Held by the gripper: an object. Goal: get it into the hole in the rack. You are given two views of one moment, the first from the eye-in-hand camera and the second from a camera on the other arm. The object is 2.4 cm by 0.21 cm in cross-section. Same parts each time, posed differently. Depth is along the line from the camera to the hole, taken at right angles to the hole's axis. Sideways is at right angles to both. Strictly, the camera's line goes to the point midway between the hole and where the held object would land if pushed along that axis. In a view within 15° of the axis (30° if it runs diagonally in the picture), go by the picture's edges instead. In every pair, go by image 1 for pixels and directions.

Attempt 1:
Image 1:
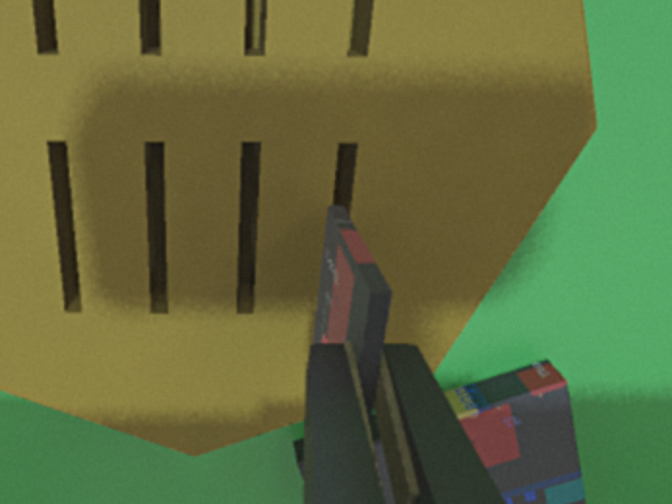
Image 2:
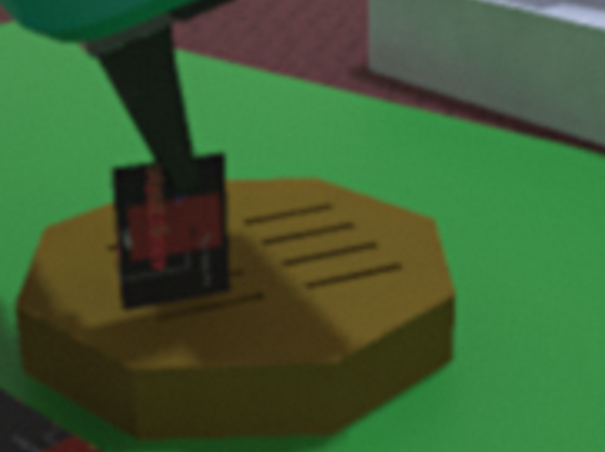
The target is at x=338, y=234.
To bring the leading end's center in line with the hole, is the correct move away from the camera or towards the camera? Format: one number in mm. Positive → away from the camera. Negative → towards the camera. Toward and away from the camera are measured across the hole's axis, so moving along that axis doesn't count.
-5.7
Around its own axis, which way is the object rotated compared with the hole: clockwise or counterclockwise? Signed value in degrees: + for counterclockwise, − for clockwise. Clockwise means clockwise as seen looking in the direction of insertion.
-1
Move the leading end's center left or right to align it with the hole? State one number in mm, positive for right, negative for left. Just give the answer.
+4.8
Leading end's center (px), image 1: x=325, y=290
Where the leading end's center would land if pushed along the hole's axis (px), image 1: x=323, y=283

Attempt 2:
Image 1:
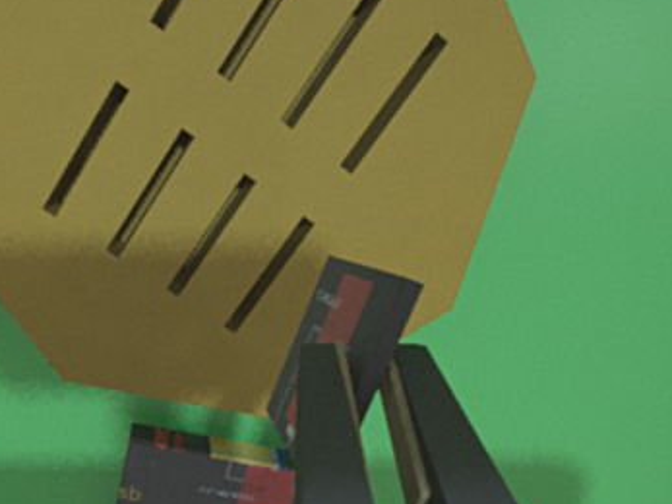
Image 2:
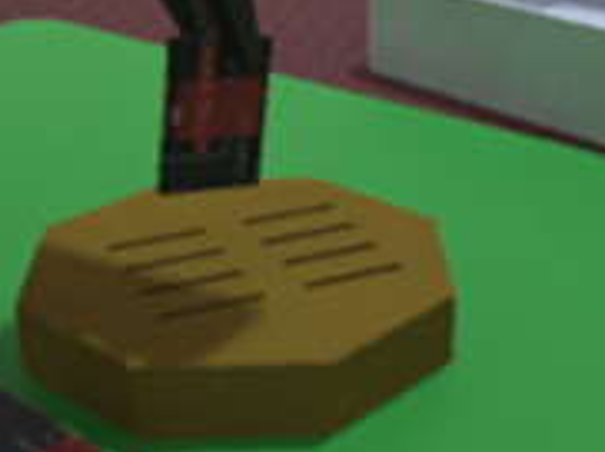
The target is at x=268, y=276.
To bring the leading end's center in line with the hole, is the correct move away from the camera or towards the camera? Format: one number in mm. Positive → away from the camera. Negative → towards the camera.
-2.0
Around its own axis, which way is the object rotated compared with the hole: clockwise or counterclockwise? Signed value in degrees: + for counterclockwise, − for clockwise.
+13
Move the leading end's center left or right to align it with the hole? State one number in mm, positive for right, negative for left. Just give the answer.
-1.2
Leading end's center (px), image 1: x=302, y=336
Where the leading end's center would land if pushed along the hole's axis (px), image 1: x=278, y=283

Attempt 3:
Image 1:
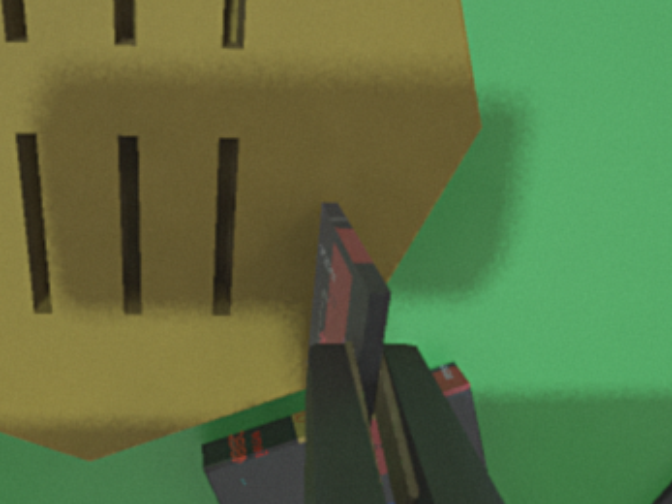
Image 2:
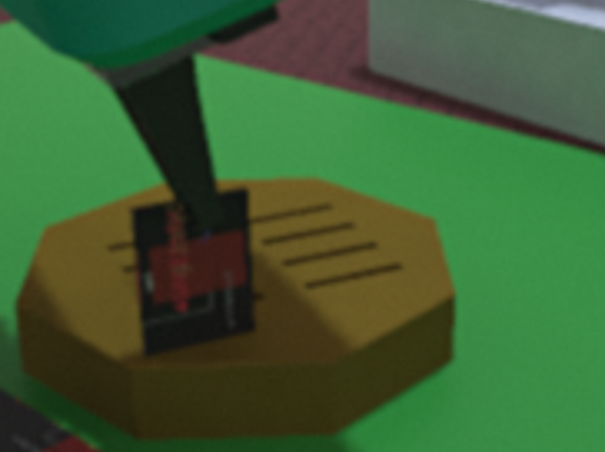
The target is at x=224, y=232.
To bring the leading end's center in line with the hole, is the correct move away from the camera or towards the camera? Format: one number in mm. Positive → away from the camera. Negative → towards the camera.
-12.4
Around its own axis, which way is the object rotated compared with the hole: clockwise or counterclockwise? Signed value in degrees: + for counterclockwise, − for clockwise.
+1
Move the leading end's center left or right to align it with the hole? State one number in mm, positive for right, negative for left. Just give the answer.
-10.0
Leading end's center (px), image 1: x=321, y=287
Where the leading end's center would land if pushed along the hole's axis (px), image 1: x=321, y=286

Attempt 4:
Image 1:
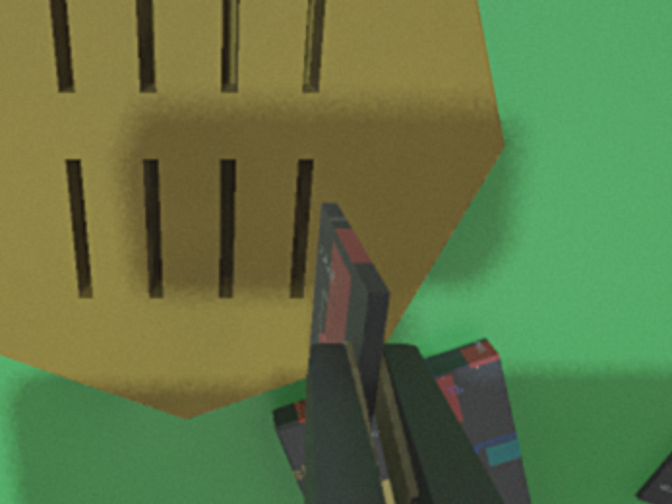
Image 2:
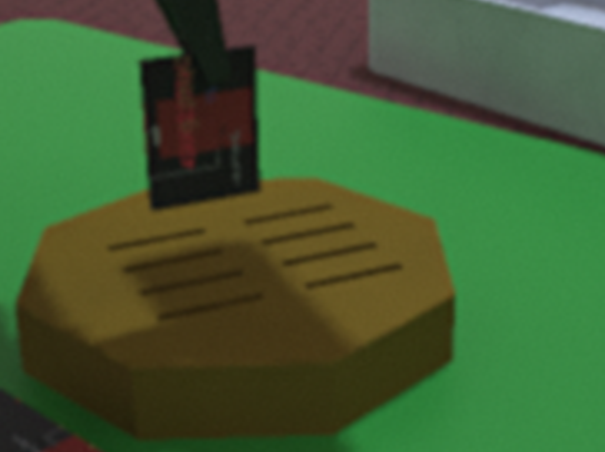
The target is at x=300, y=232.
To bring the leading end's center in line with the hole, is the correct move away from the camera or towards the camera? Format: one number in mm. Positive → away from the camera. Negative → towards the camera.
0.0
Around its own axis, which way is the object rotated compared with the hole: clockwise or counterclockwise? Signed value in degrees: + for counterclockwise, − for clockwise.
0
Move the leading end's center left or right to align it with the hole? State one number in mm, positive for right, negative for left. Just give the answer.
0.0
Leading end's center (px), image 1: x=321, y=287
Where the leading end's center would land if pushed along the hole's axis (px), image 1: x=300, y=232
